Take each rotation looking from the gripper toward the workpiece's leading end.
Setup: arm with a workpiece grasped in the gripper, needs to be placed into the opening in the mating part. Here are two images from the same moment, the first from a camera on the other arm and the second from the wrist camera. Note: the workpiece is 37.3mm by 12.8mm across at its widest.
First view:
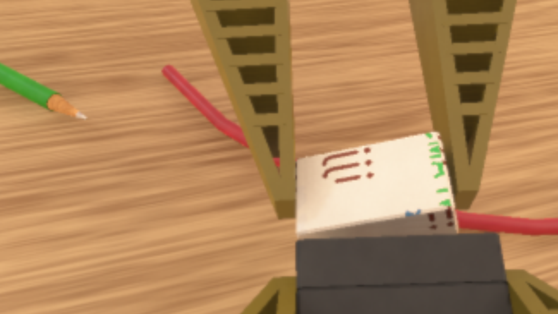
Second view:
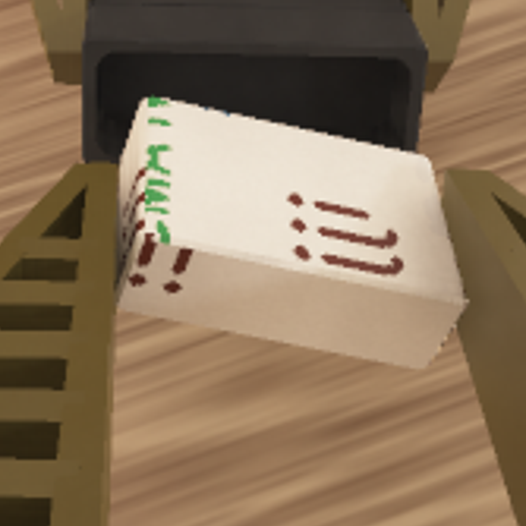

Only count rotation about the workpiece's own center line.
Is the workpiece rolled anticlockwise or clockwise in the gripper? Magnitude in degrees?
Clockwise, 14°
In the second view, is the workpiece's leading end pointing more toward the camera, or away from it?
Away
